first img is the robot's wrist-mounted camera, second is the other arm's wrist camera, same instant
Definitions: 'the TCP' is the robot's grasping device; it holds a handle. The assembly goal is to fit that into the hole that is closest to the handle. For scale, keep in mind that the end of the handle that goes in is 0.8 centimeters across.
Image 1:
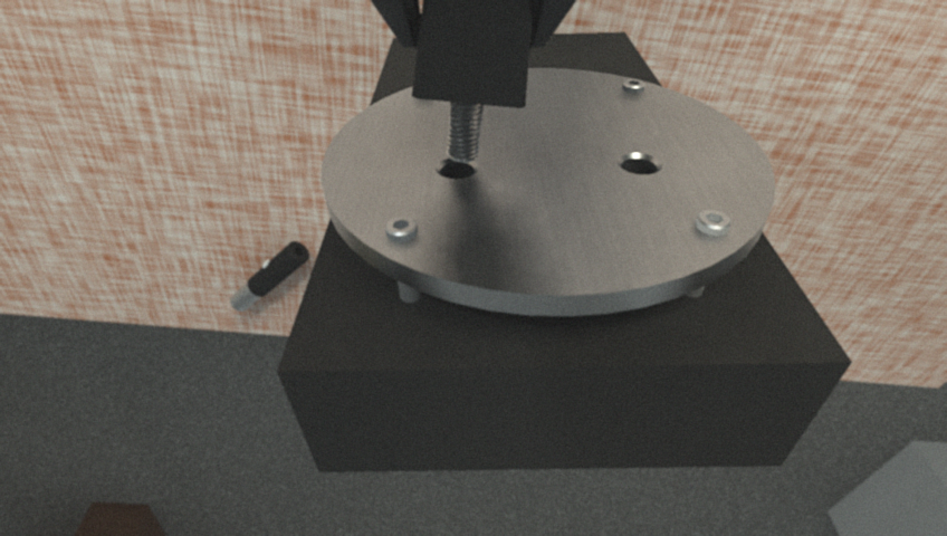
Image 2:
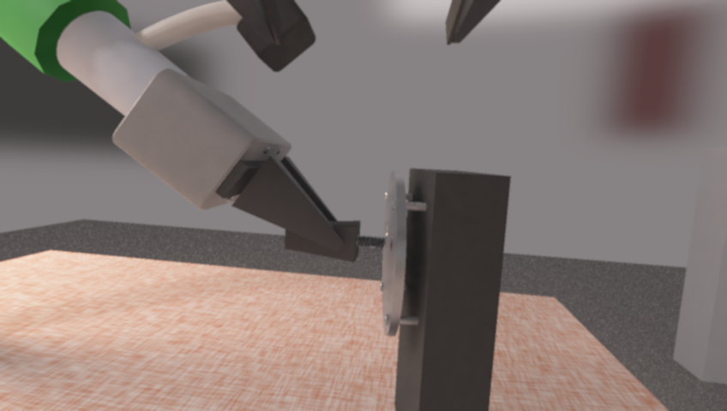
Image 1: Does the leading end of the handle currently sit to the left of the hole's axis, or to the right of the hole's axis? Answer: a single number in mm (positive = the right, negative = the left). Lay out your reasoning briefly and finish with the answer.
Leading end at (462, 155), hole at (457, 167)
Gap along the axis ≈ 3.7 mm
Pushed straight in, it lands at (462, 168)
Its miss has a component of 5.7 px to the right
Scale that way ≈ 4.0 px/mm
Offset = 5.7 / 4.0 = 1.4 mm
So: 1.4
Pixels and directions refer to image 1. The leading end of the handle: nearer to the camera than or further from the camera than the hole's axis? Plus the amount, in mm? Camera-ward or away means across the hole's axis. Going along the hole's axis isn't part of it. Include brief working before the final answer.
Image 1: leading end at (462, 155), hole at (457, 167)
Image 2: leading end at (385, 242), hole at (391, 244)
Let g be the gap along the axis, d the offset away from image 1's camera, and s the offset to the right in image 1
s ≈ 1.4 mm
In image 1 it looks 3.0 mm out along the axis: 0.87 g + 0.5 d = 3.0
In image 2 it looks -0.6 mm across the axis (down is positive): 0.99 d - 0.17 s = -0.6
Solving: g = 3.7 mm, d = -0.4 mm
So: Nearer, 0.4 mm
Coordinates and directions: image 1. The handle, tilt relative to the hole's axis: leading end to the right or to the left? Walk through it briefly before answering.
Leading end at (462, 155)
30 mm back along its center line: (474, 27)
If it were straight, that would be at (456, 26)
The difference has a component of 17.4 px to the right
At about 4.79 px/mm, that's 17.4 / 4.79 = 3.6 mm
Its tail end leans asin(3.6 / 30) = 7° that way, so its leading end points to the left
So: Left
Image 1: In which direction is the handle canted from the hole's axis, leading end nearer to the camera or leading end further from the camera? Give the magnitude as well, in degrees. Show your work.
Leading end at (462, 155)
30 mm back along its center line: (474, 27)
If it were straight, that would be at (456, 26)
The difference has a component of 0.4 px nearer to the camera
At about 1.48 px/mm, that's 0.4 / 1.48 = 0.3 mm
Its tail end leans asin(0.3 / 30) = 1° that way, so its leading end points further from the camera
So: Further, 1 degree
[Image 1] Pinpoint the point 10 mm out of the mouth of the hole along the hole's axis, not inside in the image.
(455, 130)
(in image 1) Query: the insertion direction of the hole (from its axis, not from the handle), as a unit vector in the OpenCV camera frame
[0.02, 0.76, 0.65]
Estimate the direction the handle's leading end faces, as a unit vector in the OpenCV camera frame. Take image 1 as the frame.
[-0.10, 0.75, 0.65]
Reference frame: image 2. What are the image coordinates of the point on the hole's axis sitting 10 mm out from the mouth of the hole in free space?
(375, 243)
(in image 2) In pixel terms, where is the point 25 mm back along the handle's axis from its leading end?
(347, 239)
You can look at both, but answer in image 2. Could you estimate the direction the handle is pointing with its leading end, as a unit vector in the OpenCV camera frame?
[0.99, 0.07, -0.11]
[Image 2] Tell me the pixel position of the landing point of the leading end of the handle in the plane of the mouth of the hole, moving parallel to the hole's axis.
(391, 243)
